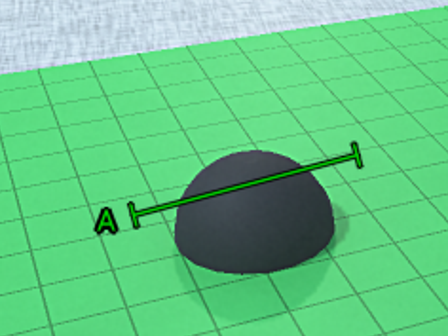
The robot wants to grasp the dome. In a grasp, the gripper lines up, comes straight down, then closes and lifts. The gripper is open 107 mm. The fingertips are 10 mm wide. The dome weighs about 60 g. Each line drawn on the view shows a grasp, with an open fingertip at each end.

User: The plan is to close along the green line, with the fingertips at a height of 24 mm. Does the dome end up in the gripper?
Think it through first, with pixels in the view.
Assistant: Open fingertips: (133, 215) and (356, 155)
Way in: clear.
The fingers overlap it by 12 mm from their tips.
They meet a corner or a slope.
That's too steep for friction to hold.
Answer: No
